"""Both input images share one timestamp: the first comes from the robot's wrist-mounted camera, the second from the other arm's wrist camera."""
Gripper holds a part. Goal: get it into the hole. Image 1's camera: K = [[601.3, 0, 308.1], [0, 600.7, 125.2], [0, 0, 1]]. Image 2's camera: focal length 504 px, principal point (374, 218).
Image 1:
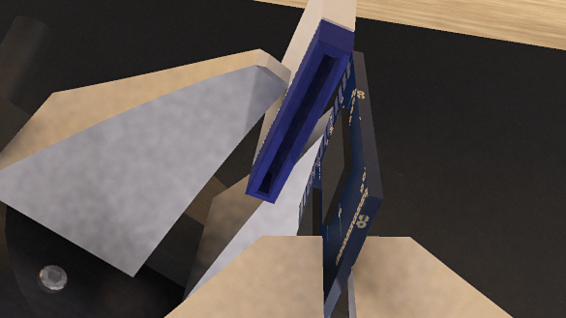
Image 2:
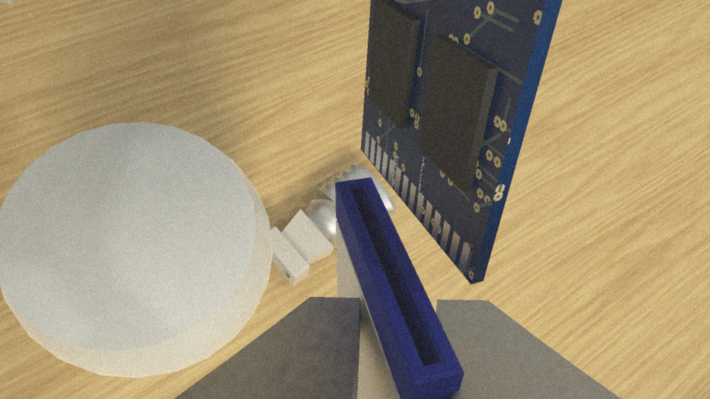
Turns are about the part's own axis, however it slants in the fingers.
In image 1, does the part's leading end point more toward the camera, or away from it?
away
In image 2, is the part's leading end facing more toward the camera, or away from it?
away
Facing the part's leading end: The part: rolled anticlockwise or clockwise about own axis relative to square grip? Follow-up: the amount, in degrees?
15° anticlockwise
